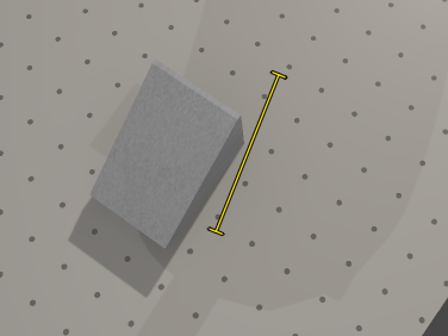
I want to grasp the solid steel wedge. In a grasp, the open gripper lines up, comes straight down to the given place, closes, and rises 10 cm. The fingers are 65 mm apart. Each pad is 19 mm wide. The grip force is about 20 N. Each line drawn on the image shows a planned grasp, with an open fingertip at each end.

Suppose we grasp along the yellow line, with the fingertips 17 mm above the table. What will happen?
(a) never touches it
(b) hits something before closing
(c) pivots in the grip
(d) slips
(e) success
d
